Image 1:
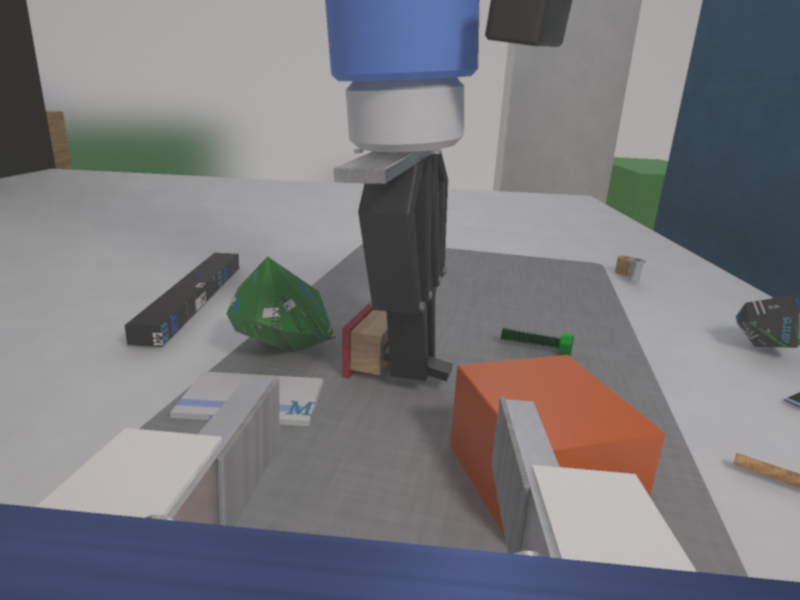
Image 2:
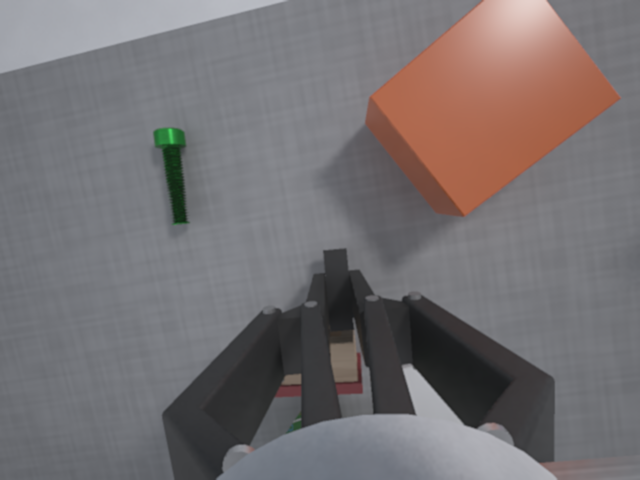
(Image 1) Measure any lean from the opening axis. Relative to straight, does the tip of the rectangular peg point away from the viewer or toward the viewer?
toward
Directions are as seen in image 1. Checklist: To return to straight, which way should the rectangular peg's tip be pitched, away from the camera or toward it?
The tip should be pitched 4.7° away from the camera.
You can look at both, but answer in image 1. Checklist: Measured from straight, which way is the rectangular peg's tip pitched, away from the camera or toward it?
The tip is pitched 4.7° toward the camera.
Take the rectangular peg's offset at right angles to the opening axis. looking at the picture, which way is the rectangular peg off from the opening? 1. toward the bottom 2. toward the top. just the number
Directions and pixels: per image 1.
1
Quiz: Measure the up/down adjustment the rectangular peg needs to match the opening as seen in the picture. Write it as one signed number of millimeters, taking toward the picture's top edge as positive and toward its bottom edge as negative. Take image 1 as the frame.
+3 mm
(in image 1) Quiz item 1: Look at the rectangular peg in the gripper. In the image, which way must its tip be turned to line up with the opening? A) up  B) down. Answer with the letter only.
B
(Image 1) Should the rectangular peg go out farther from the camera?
Yes
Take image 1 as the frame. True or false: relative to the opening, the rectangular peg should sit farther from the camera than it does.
True
